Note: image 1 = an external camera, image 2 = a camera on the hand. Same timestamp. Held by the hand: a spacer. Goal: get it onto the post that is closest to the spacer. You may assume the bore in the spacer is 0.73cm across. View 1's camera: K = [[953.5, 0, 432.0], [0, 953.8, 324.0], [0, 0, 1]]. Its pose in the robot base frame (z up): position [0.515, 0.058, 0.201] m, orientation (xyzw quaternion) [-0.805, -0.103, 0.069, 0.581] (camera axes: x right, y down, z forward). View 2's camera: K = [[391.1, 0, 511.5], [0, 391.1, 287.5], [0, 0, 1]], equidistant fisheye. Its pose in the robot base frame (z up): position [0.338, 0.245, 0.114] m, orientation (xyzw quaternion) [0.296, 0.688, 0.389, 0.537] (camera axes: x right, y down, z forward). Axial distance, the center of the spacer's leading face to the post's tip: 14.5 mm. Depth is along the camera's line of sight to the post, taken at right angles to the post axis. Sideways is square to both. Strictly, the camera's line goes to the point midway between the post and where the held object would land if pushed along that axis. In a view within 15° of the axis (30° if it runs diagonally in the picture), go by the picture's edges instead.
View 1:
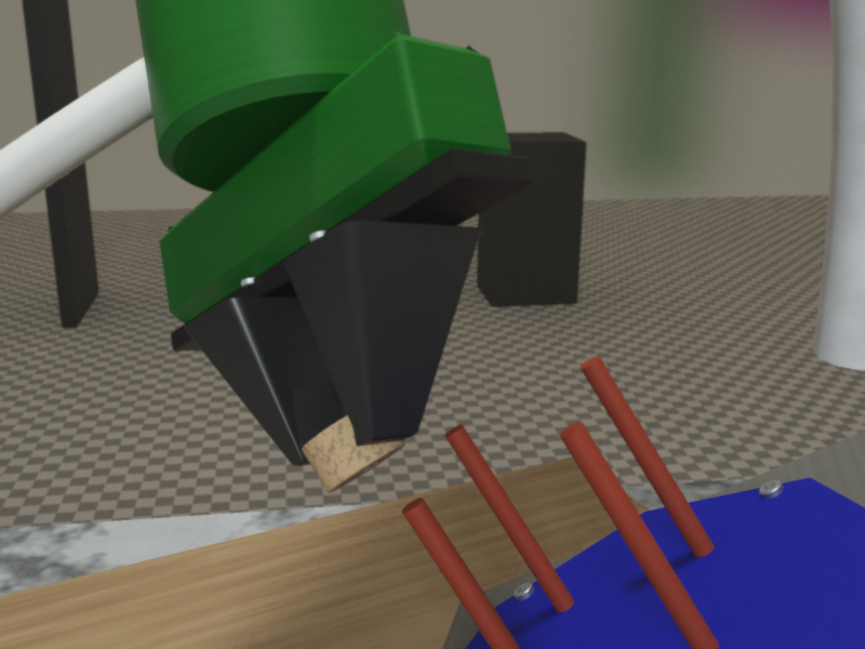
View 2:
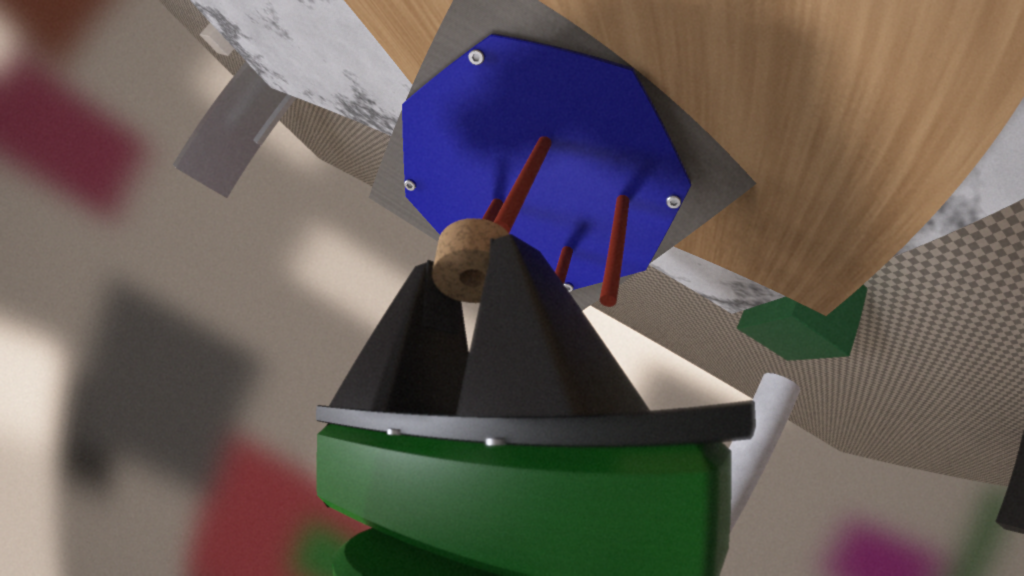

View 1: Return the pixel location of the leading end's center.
[367, 468]

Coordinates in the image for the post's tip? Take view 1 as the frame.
[412, 505]

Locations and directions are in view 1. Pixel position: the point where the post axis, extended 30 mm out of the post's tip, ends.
[346, 404]

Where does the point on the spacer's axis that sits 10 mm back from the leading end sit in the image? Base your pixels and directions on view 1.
[345, 433]

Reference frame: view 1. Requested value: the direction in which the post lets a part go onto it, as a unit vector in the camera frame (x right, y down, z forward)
[0.53, 0.84, 0.14]

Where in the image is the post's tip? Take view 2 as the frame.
[500, 228]

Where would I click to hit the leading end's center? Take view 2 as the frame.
[475, 246]

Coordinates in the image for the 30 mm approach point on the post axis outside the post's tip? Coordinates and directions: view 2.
[467, 297]

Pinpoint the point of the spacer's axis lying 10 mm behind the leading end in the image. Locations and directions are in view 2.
[473, 272]

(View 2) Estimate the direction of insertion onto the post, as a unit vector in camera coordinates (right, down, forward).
[0.29, -0.72, 0.64]

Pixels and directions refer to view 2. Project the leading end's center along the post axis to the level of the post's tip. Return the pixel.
[492, 216]

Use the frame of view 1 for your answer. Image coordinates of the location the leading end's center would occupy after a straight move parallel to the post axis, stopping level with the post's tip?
[399, 517]

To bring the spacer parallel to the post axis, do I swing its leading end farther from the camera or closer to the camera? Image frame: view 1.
Farther

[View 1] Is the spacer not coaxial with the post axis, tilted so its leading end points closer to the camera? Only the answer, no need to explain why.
Yes

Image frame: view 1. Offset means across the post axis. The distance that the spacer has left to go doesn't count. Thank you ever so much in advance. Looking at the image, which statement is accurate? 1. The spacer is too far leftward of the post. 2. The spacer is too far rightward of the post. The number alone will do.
1

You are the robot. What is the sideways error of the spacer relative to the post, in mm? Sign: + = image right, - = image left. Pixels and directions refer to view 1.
-4.2 mm

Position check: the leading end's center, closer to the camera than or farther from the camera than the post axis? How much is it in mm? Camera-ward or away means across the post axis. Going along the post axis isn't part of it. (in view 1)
2.9 mm closer

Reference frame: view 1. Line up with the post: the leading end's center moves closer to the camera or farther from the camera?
Farther
